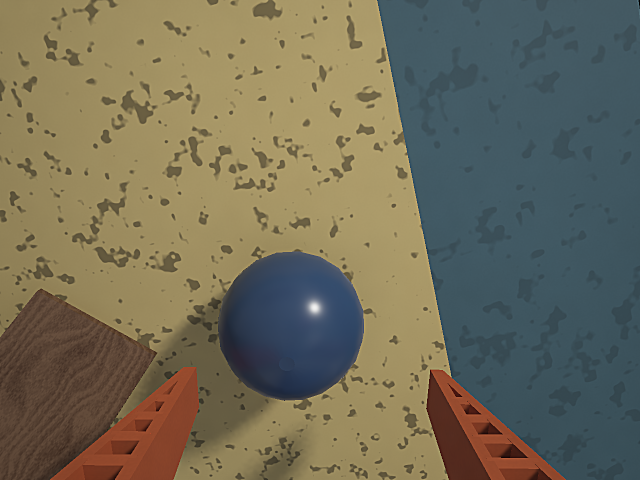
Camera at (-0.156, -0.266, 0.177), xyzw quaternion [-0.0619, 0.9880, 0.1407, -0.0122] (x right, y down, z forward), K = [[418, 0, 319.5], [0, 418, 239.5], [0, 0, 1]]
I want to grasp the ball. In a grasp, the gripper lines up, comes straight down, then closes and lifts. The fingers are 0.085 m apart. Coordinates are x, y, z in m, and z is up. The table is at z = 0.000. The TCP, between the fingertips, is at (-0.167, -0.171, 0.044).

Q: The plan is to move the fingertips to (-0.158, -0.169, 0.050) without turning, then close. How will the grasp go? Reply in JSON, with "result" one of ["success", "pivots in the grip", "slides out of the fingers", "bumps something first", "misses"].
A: {"result": "slides out of the fingers"}

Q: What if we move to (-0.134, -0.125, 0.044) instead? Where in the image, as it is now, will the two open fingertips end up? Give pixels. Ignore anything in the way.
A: (108, 476) and (323, 478)

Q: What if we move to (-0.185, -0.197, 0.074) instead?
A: (238, 380) and (536, 383)

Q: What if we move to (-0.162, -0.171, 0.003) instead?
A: (210, 330) and (394, 332)

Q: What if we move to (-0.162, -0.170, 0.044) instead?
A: (184, 388) and (414, 390)

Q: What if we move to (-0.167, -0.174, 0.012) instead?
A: (218, 336) and (410, 338)

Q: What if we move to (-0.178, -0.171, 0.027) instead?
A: (237, 364) and (445, 366)

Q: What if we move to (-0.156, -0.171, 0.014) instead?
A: (192, 342) and (387, 344)
